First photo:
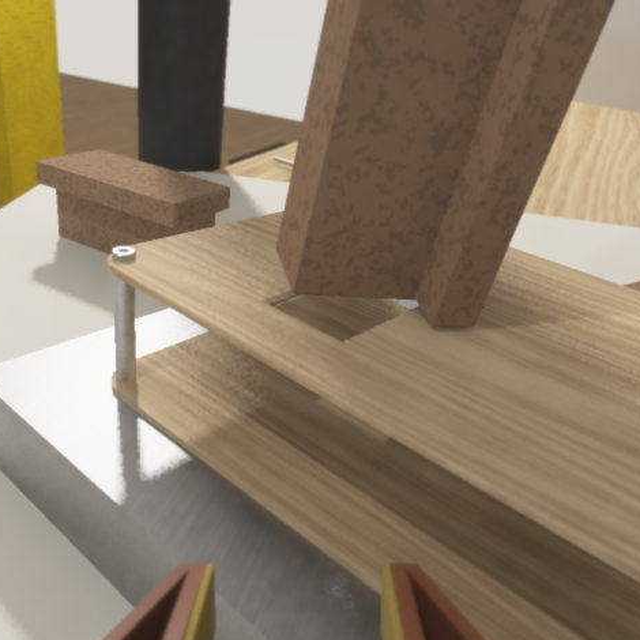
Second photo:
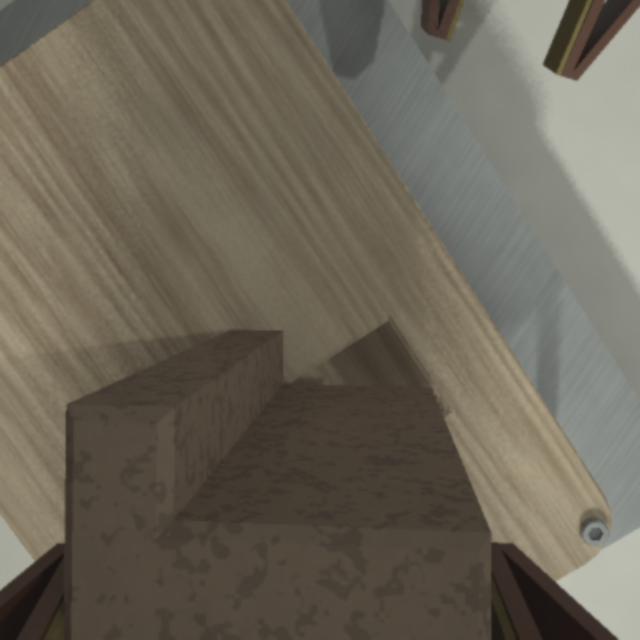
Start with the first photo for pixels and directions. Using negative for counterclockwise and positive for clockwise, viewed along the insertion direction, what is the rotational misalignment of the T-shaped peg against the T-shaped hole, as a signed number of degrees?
+33.5°
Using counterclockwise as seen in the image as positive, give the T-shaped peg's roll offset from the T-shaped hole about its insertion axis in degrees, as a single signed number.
-33.5
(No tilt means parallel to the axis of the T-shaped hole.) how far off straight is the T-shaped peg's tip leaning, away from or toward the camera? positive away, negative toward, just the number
+5.8°
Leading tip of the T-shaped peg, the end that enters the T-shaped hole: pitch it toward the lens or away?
Toward the lens
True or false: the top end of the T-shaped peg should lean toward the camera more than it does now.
False
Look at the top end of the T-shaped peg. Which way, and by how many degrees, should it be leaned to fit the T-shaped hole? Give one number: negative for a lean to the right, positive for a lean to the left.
+6.5°
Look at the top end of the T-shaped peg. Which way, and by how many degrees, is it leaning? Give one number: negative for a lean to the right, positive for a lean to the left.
-6.5°
